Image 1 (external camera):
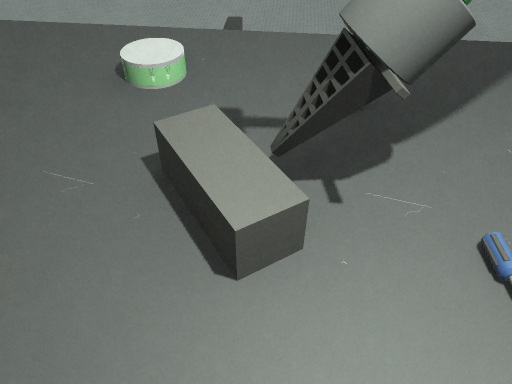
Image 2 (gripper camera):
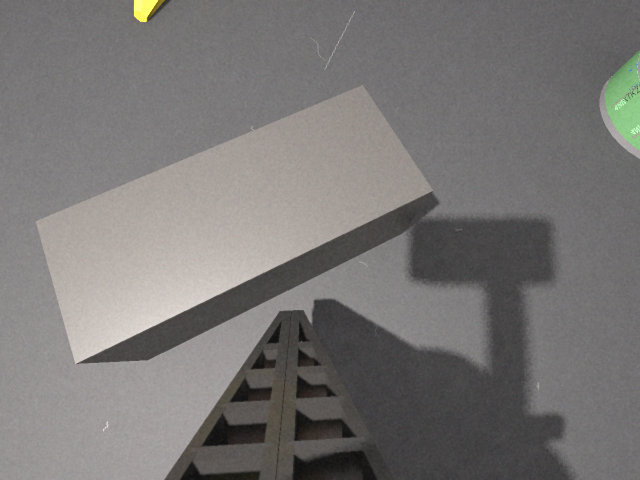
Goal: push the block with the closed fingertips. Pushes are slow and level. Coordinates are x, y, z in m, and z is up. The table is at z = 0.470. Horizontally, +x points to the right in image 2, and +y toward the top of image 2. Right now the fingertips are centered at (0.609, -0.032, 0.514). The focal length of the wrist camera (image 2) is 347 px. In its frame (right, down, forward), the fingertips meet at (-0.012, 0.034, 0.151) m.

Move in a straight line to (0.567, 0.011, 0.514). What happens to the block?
It slides, and turns clockwise by about 25° (seen from above).

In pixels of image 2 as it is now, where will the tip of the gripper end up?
(205, 225)

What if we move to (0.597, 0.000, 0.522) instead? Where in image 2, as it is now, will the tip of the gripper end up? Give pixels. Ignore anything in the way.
(266, 242)

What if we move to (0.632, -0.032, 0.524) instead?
(348, 316)

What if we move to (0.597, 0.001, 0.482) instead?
(275, 263)

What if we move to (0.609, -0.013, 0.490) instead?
(296, 285)

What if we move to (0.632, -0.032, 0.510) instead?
(343, 319)

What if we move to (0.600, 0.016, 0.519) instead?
(275, 210)
